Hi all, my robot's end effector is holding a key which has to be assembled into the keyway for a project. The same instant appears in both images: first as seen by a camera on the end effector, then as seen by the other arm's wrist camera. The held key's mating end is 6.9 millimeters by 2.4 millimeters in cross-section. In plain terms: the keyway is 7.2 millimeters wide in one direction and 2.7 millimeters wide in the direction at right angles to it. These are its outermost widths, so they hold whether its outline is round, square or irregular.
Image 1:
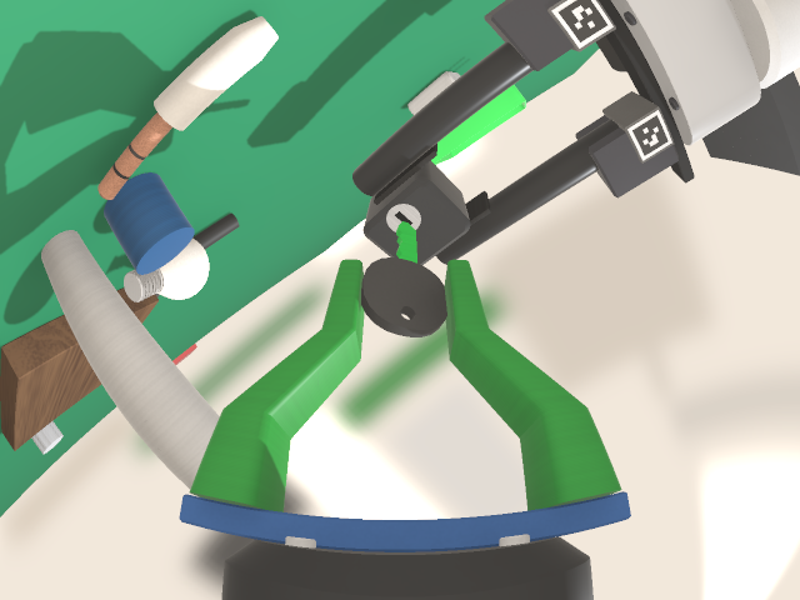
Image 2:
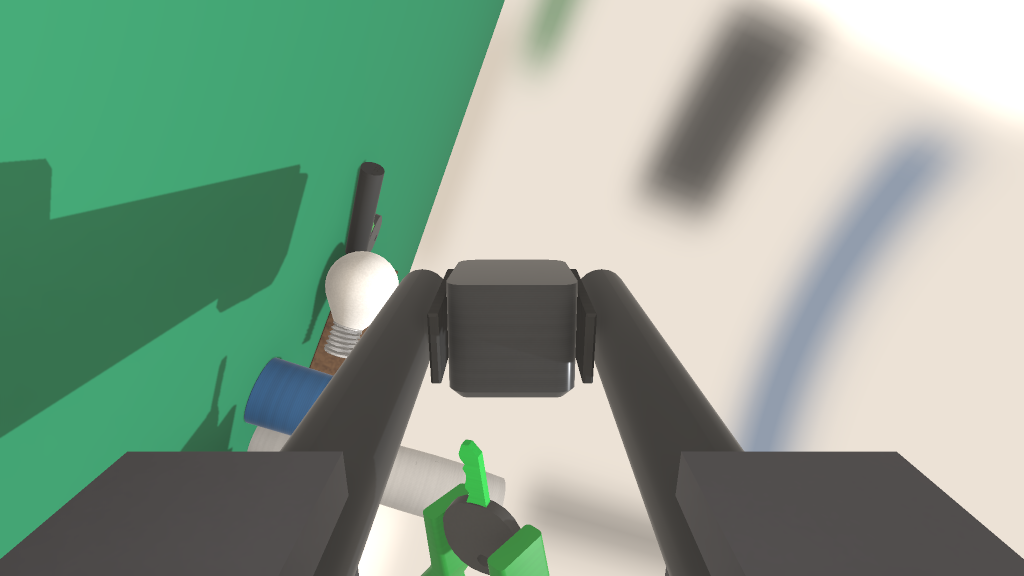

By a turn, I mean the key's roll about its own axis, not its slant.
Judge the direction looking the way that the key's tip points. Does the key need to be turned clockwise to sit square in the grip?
No
